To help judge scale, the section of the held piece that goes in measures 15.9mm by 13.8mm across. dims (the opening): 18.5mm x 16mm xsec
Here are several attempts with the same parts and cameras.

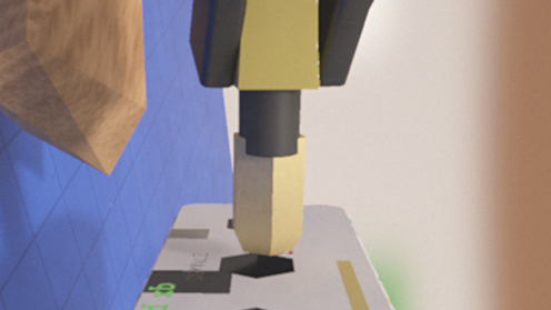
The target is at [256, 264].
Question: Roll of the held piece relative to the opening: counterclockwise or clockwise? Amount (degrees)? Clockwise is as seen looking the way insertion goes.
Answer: Counterclockwise, 7 degrees

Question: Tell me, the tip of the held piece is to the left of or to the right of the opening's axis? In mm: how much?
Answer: Right, 2.0 mm

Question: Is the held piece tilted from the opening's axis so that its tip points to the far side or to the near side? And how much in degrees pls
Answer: 0 degrees

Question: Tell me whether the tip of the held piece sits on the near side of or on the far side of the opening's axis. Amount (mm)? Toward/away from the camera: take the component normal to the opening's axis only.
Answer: Far side, 0.8 mm
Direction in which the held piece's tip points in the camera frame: [-0.01, 0.93, 0.37]

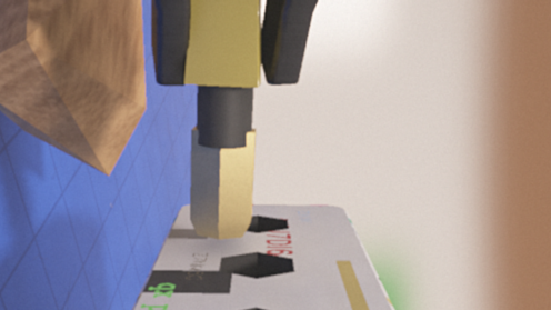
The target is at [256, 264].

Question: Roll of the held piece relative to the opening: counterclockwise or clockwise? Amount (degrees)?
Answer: Clockwise, 2 degrees

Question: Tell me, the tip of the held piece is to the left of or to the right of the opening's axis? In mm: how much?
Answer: Left, 8.1 mm

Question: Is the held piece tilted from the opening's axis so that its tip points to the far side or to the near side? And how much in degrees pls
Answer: Near side, 1 degree

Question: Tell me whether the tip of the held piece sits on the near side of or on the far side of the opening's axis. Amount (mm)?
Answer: Far side, 13.7 mm
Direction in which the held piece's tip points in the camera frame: [-0.04, 0.93, 0.35]

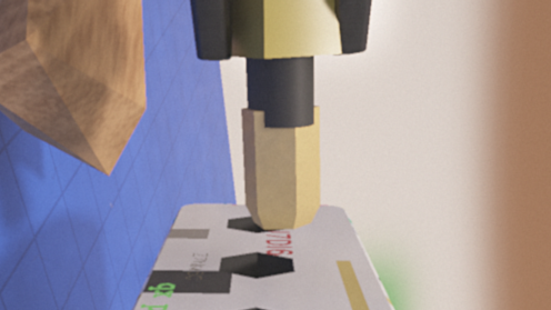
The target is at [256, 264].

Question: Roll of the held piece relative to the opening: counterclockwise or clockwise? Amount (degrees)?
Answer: Counterclockwise, 20 degrees

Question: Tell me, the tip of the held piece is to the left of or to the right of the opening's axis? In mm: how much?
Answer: Right, 5.3 mm

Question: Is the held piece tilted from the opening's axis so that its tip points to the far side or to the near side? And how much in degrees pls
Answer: 0 degrees

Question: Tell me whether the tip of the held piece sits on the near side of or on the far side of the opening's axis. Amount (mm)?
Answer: Far side, 0.7 mm
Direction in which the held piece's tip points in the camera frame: [0.05, 0.93, 0.36]

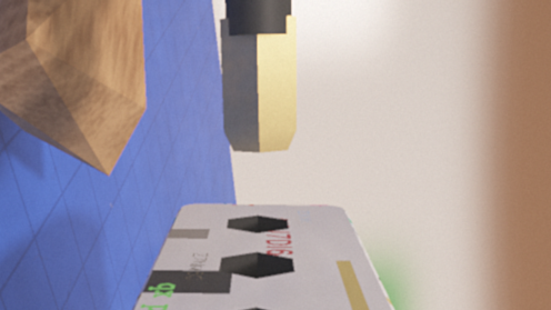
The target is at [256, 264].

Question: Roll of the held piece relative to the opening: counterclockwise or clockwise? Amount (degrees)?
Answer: Clockwise, 2 degrees

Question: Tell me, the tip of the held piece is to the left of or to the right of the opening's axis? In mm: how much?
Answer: Right, 0.5 mm

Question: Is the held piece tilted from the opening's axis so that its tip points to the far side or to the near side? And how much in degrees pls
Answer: Near side, 2 degrees

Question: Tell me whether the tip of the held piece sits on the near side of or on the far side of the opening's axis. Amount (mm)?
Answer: Near side, 4.4 mm
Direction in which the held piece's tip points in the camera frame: [0.03, 0.94, 0.33]

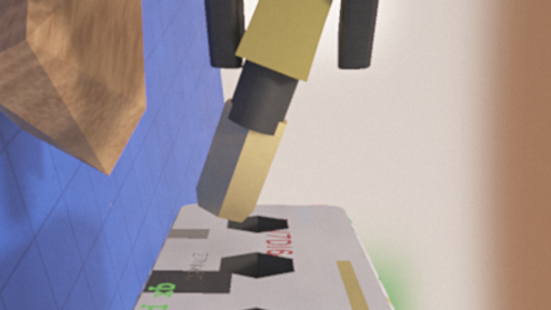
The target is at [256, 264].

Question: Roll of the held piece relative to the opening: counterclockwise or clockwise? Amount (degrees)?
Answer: Clockwise, 3 degrees

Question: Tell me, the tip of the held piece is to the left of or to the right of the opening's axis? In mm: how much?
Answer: Left, 8.0 mm

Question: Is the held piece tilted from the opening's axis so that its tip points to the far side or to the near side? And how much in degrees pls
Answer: Far side, 2 degrees

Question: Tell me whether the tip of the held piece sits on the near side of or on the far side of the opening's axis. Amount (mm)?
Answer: Far side, 12.5 mm
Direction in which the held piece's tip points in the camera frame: [-0.34, 0.86, 0.37]

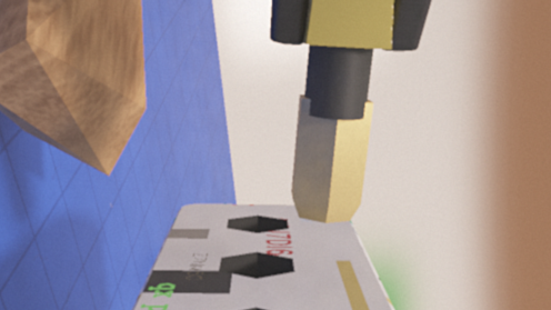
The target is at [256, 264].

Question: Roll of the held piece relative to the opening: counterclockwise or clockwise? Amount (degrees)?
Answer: 0 degrees

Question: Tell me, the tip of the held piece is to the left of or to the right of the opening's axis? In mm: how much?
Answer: Right, 13.8 mm

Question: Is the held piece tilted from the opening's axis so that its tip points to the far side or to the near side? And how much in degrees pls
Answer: 0 degrees
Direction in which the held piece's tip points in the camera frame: [-0.06, 0.93, 0.37]

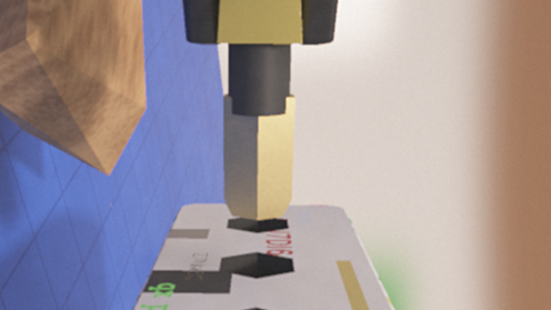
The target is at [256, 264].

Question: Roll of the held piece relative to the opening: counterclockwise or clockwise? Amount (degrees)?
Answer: 0 degrees

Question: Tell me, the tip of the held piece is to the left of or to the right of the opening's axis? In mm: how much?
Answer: 0.0 mm

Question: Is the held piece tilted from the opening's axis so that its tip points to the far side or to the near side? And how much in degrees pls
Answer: 0 degrees

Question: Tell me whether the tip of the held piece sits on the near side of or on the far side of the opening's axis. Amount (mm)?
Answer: 0.0 mm
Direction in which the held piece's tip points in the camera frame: [0.00, 0.93, 0.37]

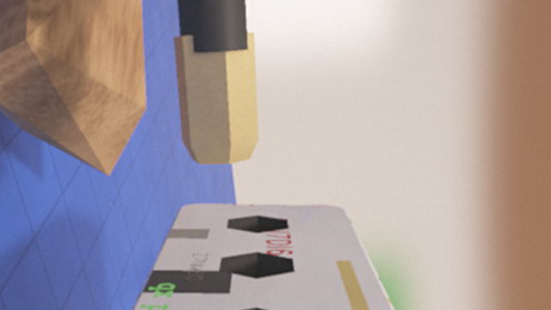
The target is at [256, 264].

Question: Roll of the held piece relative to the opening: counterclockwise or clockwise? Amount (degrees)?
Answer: Counterclockwise, 19 degrees

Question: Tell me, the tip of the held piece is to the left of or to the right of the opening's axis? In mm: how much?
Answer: Left, 7.6 mm

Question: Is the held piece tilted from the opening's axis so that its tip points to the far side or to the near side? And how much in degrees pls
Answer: 0 degrees

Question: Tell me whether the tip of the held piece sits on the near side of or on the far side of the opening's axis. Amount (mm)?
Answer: Near side, 0.7 mm
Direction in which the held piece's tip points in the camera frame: [0.05, 0.93, 0.37]
